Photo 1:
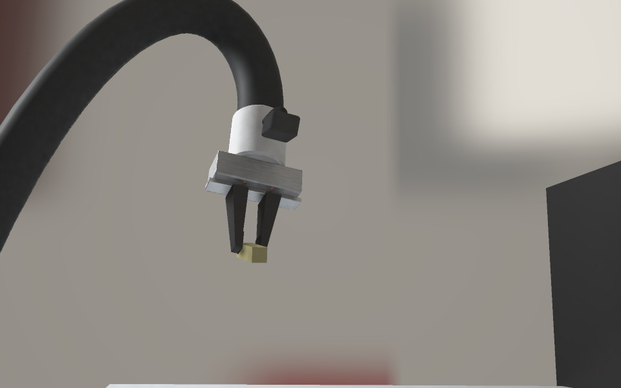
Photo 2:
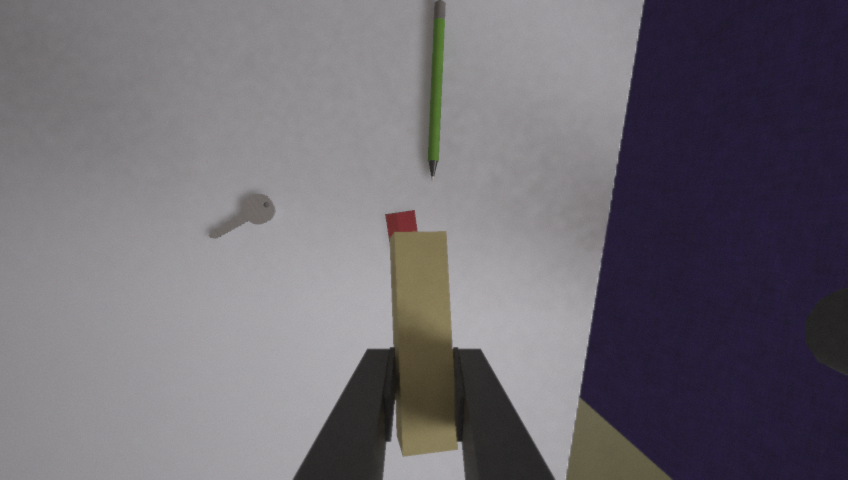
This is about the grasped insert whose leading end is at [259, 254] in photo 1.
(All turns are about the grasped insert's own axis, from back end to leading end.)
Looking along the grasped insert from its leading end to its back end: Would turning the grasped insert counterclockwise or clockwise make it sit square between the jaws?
Clockwise
